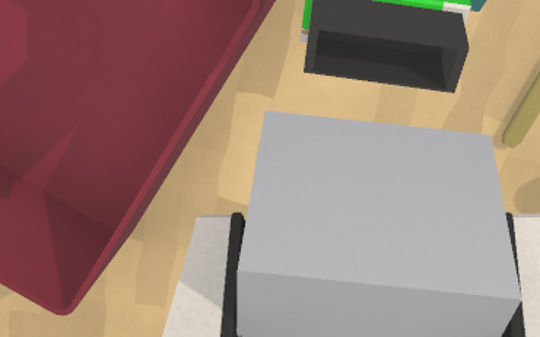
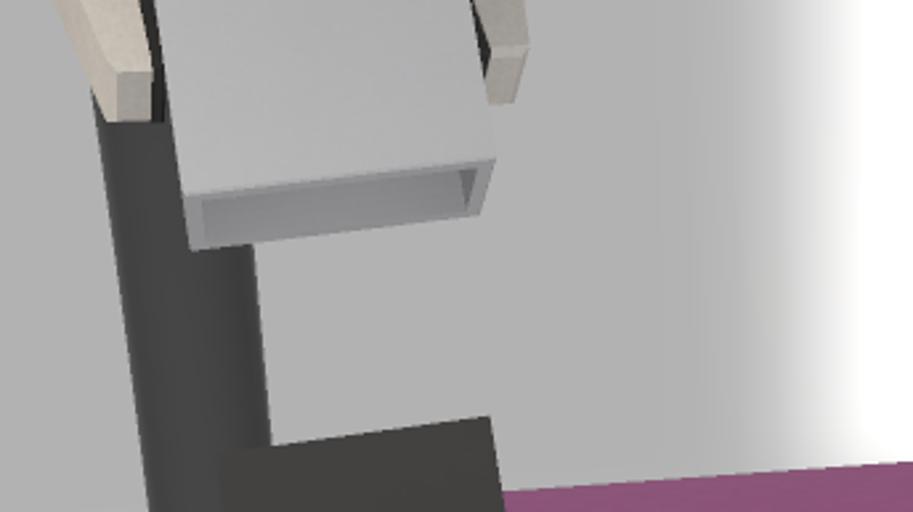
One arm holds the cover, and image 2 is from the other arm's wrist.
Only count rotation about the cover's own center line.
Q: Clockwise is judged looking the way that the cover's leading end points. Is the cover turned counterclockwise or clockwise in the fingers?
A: Clockwise
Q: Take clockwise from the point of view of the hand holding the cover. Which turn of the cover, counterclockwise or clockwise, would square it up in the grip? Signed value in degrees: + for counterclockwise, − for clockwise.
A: 8.6
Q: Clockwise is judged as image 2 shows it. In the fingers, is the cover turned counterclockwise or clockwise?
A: Counterclockwise
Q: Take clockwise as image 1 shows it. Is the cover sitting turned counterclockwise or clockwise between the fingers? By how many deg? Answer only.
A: Clockwise, 8.6°
